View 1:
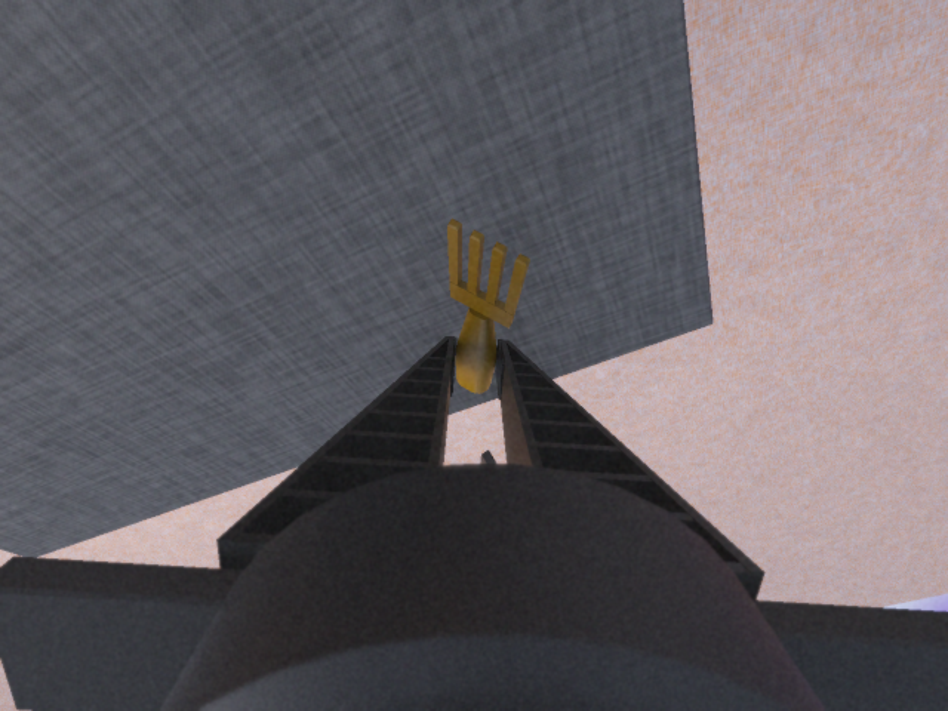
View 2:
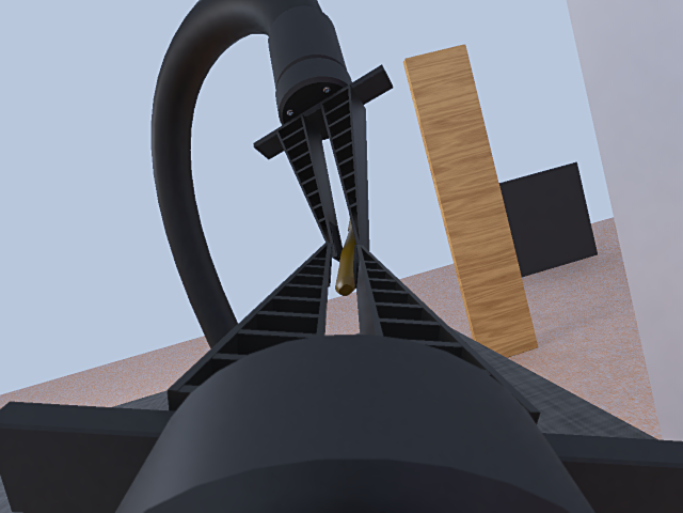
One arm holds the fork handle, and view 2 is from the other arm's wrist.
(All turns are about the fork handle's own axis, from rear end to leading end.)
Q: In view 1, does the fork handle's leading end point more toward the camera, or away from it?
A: Away
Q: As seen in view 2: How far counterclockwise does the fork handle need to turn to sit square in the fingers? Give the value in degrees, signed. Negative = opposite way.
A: -26
